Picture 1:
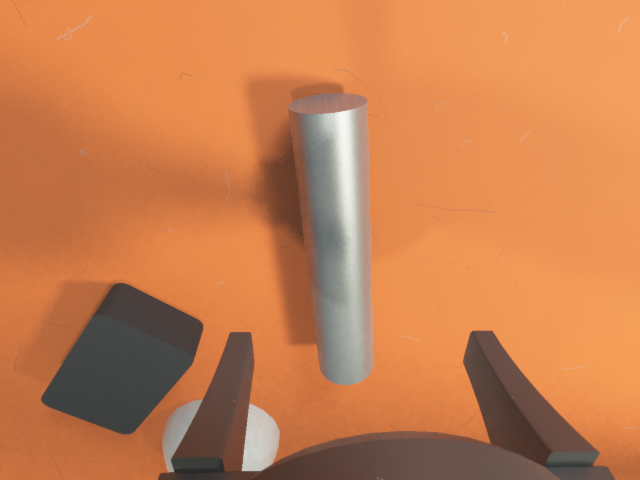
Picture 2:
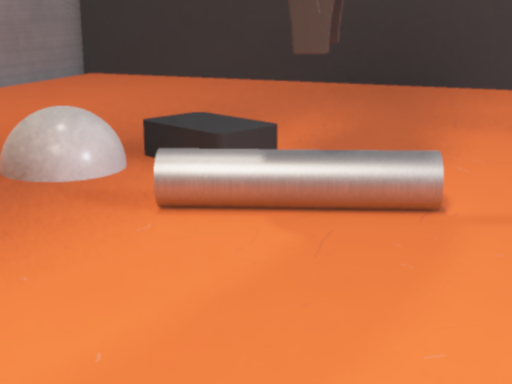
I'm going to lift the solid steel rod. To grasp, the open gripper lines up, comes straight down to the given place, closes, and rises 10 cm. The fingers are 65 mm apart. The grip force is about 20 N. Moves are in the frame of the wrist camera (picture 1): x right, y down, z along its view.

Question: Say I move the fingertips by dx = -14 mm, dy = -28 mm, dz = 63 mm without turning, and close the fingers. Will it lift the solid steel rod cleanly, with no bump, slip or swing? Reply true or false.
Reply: true

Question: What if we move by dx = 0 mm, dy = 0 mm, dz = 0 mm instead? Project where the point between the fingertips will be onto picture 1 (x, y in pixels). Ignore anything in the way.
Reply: (361, 347)

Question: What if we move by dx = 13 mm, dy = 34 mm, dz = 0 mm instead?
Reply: (402, 458)
